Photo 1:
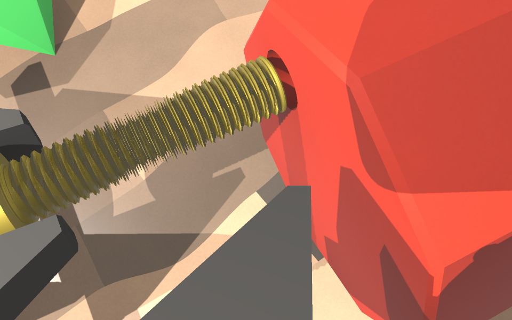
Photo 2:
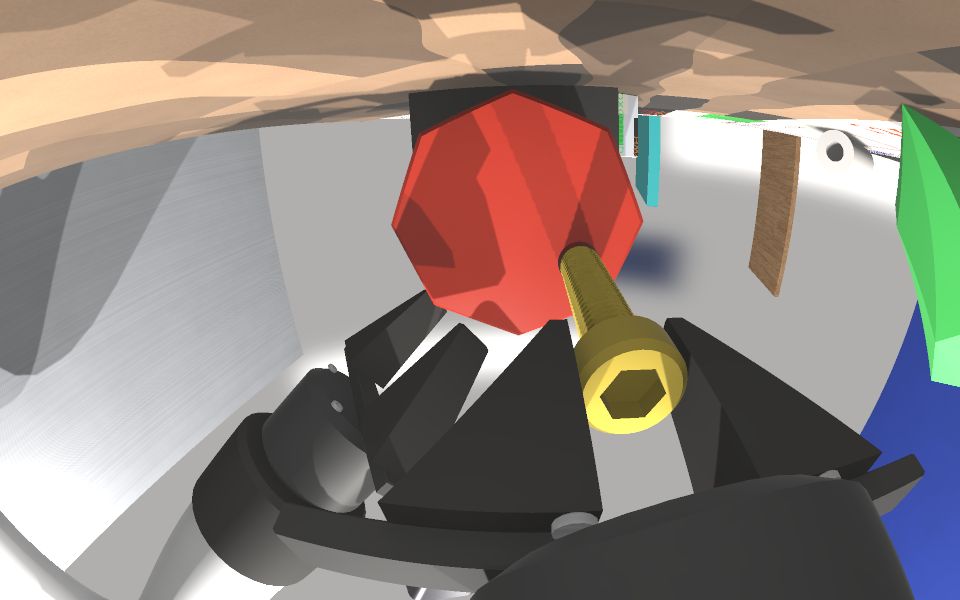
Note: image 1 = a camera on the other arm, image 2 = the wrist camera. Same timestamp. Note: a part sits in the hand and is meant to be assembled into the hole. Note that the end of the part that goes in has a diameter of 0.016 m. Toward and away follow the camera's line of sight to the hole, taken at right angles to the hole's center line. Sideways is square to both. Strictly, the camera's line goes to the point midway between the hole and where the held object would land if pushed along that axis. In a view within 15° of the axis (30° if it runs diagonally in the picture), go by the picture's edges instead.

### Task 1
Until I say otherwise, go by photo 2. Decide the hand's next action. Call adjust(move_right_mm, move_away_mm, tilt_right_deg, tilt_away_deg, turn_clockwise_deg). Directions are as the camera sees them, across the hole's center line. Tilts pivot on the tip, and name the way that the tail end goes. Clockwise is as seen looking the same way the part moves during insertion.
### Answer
adjust(0.1, -0.2, 0, 0, 0)
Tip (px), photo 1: (273, 83)
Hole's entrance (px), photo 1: (281, 80)
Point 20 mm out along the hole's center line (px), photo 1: (211, 111)
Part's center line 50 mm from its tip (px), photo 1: (88, 163)
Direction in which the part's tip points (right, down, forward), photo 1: [0.90, -0.41, 0.18]
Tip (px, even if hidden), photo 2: (580, 264)
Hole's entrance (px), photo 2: (579, 262)
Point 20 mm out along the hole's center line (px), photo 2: (587, 281)
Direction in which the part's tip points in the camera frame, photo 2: [0.09, -0.41, 0.91]
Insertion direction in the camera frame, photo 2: [0.09, -0.41, 0.91]
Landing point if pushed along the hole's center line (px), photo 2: (579, 262)
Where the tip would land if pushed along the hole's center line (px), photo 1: (281, 80)
